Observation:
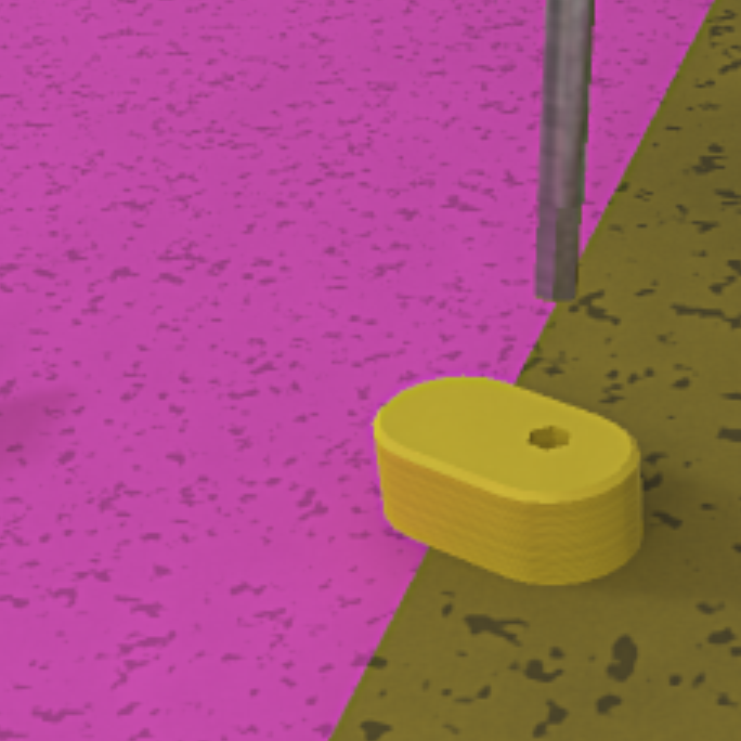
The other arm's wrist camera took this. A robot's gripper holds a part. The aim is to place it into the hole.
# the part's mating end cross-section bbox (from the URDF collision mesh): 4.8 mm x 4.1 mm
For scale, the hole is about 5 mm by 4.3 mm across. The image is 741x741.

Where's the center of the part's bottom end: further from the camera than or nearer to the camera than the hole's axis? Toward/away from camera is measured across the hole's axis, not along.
further
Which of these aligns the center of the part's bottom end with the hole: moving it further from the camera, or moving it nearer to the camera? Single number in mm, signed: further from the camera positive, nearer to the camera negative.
-2.1
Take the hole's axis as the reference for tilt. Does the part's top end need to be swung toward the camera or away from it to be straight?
The top end needs to be swung toward the camera.
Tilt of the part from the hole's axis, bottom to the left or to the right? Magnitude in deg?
6 degrees left
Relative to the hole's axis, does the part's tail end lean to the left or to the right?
right
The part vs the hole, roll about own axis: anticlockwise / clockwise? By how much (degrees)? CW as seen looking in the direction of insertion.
Unclear from this view: somewhere between 21 degrees clockwise and 12 degrees anticlockwise. A closer look or another angle would help.
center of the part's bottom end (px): (555, 297)
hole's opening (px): (549, 437)
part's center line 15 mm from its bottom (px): (562, 152)
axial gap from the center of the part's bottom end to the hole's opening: 15.5 mm
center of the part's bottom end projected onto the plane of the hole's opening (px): (563, 426)
